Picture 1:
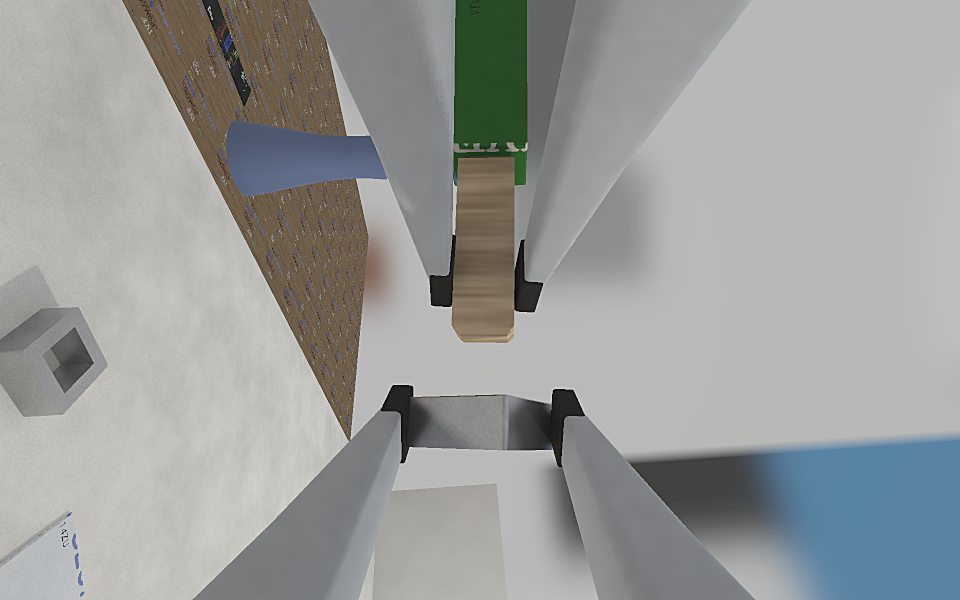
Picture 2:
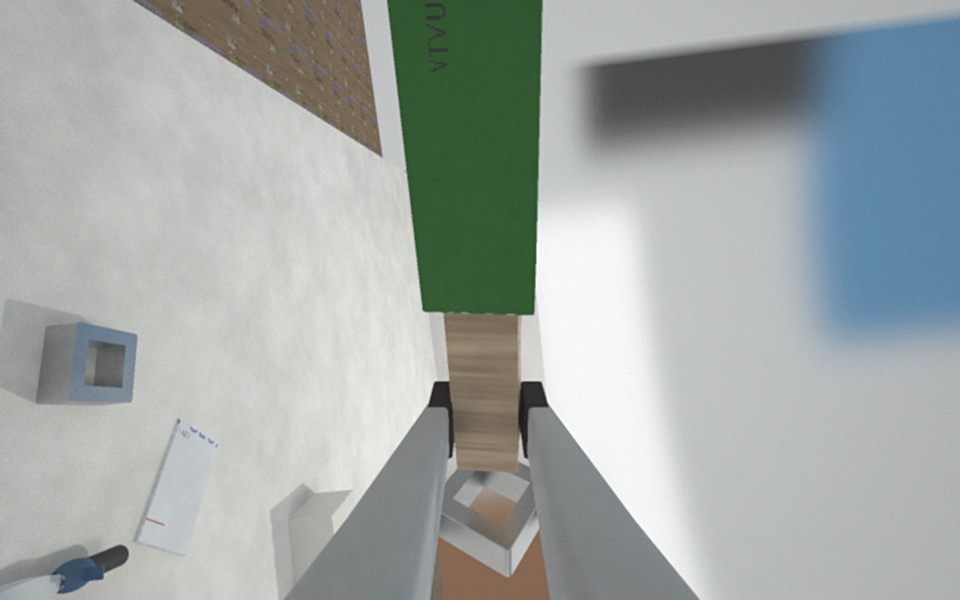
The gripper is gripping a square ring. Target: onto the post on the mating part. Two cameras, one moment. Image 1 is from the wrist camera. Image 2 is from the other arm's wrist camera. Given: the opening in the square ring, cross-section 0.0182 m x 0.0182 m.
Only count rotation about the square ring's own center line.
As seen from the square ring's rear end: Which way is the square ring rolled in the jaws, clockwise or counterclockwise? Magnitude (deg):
Counterclockwise, 30°
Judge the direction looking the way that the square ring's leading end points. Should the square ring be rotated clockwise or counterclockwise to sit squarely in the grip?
Clockwise
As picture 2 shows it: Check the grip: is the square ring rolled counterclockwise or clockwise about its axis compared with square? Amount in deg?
Clockwise, 30°
